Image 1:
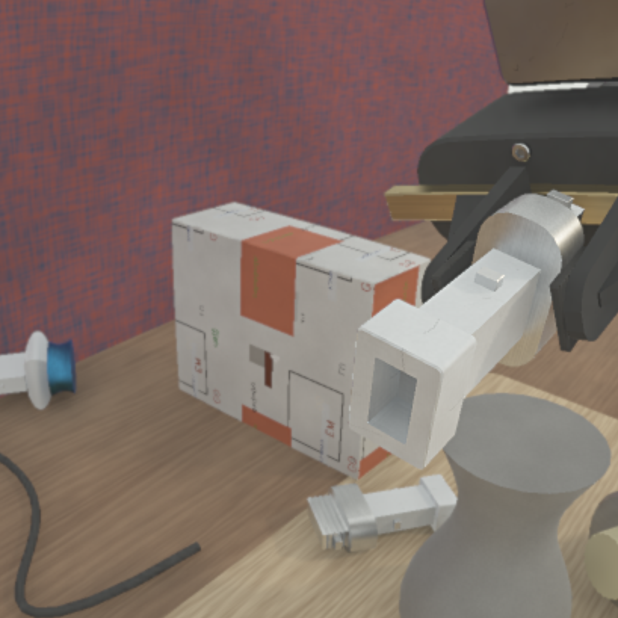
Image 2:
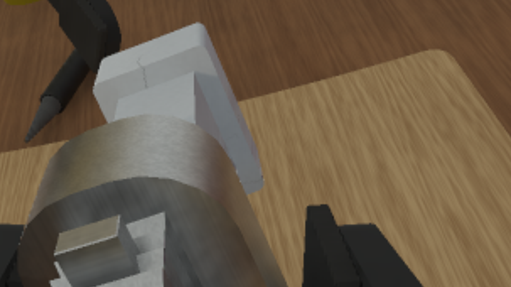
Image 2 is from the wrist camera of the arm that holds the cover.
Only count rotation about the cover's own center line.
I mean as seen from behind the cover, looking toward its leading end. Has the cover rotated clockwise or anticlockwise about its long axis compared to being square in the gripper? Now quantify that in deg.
22 degrees anticlockwise

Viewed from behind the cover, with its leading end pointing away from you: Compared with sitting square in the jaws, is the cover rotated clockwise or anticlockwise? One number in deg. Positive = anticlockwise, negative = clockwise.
22
